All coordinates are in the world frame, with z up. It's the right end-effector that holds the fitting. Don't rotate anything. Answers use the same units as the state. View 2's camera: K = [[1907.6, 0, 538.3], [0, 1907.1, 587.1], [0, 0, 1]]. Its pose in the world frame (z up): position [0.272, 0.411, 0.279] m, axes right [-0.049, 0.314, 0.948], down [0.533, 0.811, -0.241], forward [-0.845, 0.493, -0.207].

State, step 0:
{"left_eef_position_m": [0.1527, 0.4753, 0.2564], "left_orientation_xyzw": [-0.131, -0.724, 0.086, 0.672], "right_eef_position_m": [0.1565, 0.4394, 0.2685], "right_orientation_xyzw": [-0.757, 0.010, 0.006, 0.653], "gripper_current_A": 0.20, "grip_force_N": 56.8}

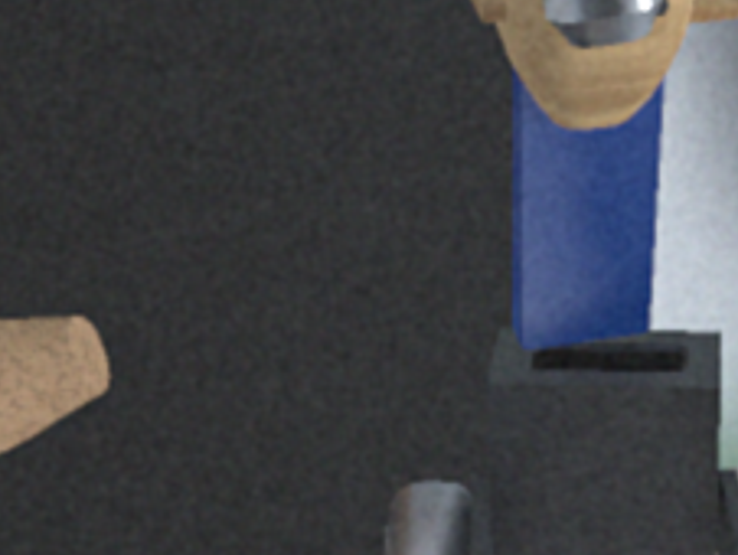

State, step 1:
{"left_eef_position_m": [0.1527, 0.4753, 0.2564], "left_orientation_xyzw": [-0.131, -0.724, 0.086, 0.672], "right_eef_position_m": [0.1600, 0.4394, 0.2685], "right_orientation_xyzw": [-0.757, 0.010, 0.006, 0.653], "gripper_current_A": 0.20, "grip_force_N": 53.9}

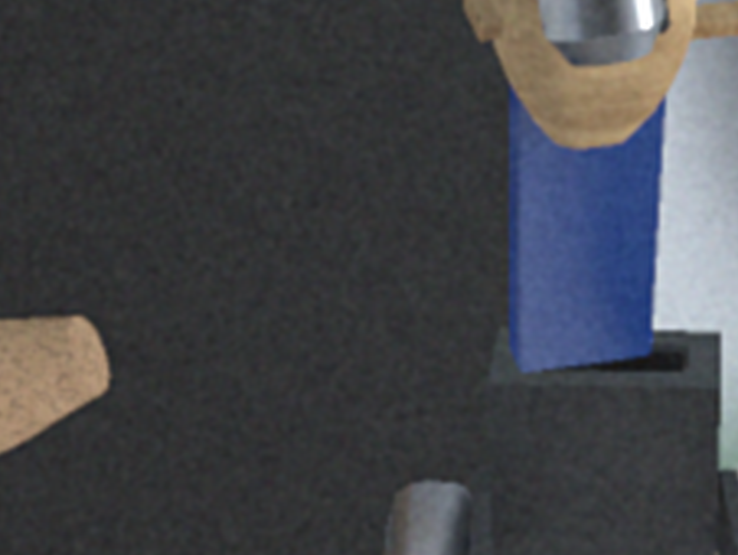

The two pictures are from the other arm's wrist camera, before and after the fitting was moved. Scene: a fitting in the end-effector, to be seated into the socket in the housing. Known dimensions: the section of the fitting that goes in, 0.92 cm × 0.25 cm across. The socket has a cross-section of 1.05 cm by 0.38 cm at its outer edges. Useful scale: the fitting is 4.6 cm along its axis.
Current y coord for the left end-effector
0.4753 m
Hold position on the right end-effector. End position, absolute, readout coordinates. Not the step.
[0.1600, 0.4394, 0.2685]
